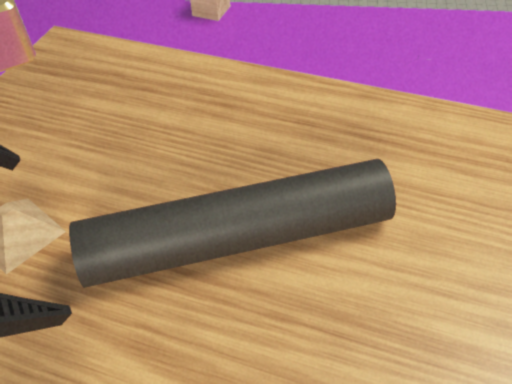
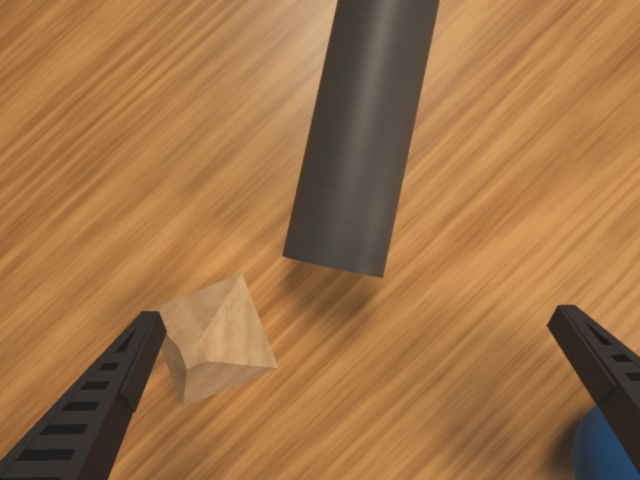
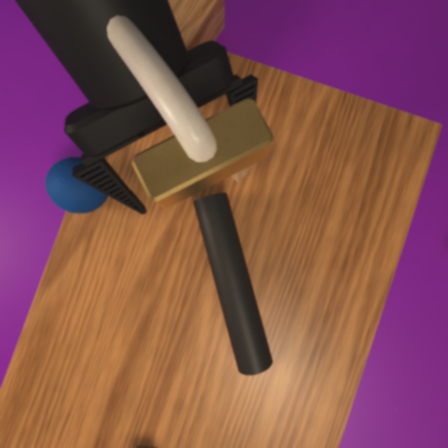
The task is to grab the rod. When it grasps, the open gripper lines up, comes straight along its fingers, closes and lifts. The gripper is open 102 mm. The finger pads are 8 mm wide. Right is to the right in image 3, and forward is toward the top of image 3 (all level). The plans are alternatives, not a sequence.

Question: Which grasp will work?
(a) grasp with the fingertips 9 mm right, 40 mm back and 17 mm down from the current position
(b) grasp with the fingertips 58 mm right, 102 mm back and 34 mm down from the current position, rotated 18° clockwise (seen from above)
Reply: (b)

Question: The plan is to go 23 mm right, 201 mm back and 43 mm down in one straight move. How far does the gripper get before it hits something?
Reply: About 153 mm
